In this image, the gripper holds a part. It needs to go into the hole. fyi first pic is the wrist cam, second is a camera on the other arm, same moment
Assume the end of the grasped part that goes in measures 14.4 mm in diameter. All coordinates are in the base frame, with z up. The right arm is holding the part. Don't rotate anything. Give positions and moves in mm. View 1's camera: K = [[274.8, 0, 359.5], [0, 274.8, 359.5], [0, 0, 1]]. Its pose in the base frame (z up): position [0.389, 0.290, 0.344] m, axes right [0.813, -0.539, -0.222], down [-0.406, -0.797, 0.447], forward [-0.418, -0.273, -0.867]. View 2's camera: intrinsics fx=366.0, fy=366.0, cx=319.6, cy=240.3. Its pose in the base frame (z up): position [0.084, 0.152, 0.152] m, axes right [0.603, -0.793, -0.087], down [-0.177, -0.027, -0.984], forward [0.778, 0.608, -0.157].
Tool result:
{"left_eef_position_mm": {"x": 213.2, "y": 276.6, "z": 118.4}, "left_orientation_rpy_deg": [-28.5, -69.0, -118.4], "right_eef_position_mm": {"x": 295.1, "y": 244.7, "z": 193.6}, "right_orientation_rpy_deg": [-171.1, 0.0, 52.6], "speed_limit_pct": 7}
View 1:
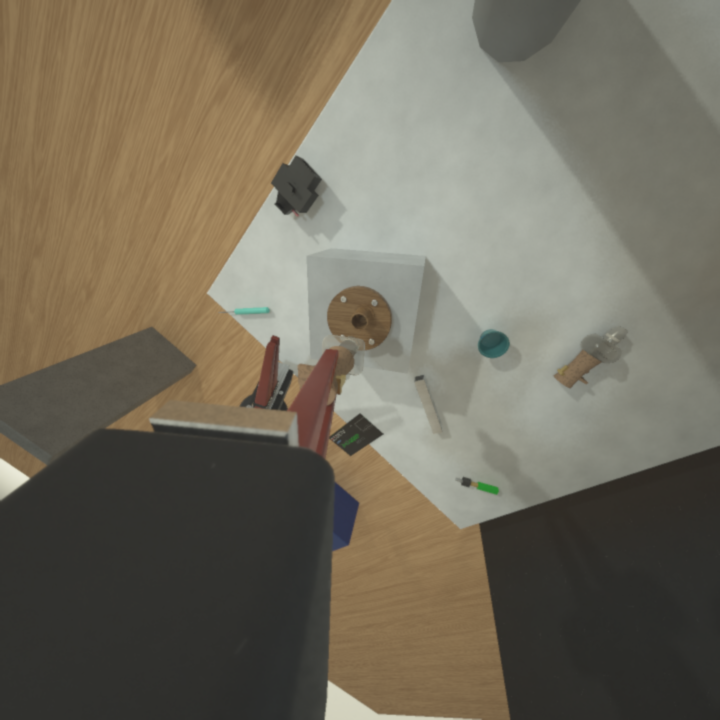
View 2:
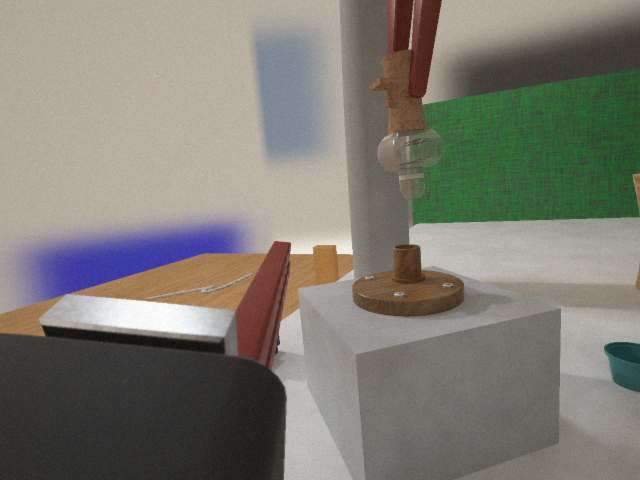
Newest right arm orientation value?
[-171.1, 0.0, 52.6]
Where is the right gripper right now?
{"x": 295.1, "y": 244.7, "z": 193.6}
